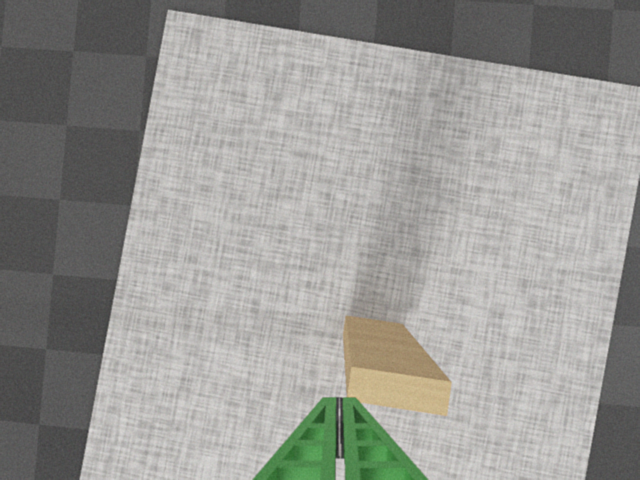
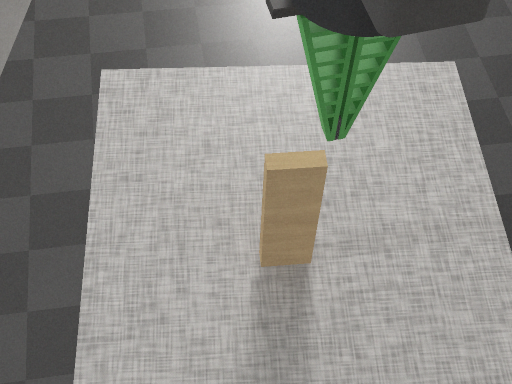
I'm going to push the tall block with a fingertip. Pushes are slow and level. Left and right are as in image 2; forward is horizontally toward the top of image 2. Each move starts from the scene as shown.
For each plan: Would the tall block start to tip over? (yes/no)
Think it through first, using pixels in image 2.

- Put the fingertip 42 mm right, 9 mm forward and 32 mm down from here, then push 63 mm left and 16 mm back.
Center of mass: (290, 213)
Path: (391, 155) to (295, 173)
The push is 107 mm up, and the edge of the base is 19 mm past the center of mass.
Tipping takes table friction over about 0.2, and most tables have more.
Answer: yes

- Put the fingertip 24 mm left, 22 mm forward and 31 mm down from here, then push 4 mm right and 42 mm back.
Center of mass: (290, 213)
Path: (288, 136) to (297, 188)
The push is 108 mm up, and the edge of the base is 6 mm past the center of mass.
Tipping takes table friction over about 0.1, and most tables have more.
Answer: yes
